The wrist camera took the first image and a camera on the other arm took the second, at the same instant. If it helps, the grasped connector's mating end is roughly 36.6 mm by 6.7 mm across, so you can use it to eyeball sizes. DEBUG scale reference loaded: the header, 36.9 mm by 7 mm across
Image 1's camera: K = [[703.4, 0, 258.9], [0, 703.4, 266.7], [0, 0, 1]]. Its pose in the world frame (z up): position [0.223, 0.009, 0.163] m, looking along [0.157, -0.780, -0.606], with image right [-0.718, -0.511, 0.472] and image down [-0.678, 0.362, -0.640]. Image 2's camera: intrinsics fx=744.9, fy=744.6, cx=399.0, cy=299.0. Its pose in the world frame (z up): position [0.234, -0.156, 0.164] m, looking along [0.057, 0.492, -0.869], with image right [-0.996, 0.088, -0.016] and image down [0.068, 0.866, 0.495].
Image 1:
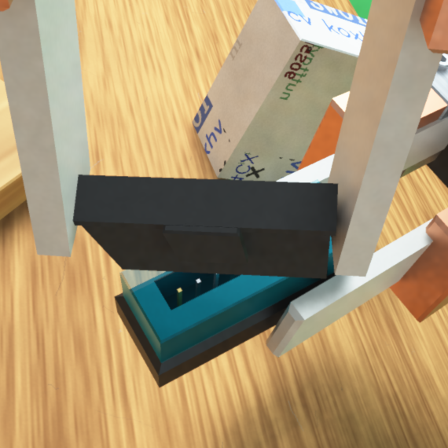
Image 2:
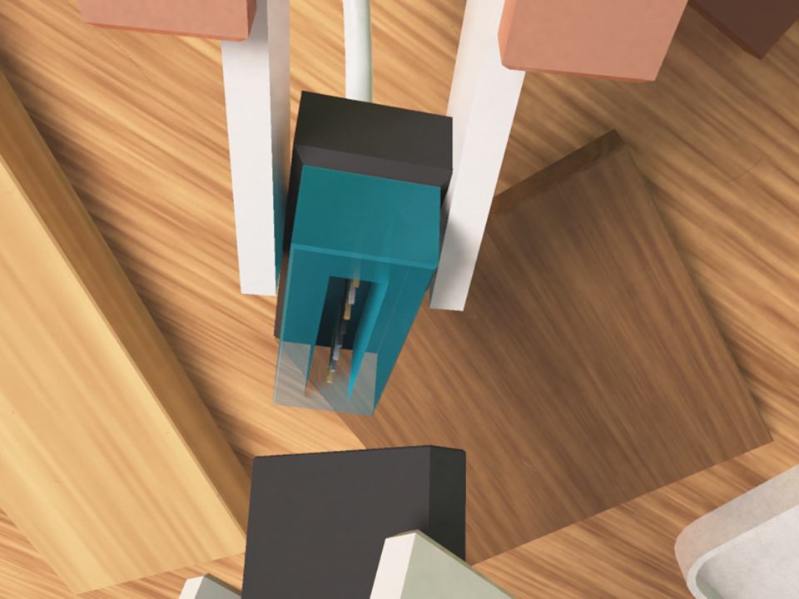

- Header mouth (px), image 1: (244,254)
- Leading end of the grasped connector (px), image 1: (224,256)
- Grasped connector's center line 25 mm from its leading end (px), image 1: (205,207)
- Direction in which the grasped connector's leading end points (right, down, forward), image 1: [0.07, 0.27, 0.96]
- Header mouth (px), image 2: (340,349)
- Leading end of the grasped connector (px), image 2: (349,453)
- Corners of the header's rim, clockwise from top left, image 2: (329,275), (388,284), (347,402), (304,397)
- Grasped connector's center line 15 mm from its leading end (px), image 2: (343,567)
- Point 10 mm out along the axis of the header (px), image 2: (333,416)
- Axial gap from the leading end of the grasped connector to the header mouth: 12.1 mm
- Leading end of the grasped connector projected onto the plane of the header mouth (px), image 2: (356,374)
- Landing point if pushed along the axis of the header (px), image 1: (220,284)

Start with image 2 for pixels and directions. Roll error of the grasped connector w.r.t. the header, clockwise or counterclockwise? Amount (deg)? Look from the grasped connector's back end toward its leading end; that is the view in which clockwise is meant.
Clockwise, 35 degrees

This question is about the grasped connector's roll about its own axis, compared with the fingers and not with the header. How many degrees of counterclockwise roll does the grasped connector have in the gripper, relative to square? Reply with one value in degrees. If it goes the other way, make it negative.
-1

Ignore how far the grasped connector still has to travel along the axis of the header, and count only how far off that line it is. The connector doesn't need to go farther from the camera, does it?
No, it doesn't.

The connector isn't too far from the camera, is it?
Yes, it is.

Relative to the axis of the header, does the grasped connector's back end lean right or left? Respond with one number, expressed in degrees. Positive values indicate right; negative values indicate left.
2

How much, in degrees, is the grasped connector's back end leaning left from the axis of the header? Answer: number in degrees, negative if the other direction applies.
-2

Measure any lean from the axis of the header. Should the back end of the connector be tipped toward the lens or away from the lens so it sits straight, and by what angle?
Toward the lens, 14°

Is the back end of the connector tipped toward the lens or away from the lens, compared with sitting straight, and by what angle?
Away from the lens, 14°
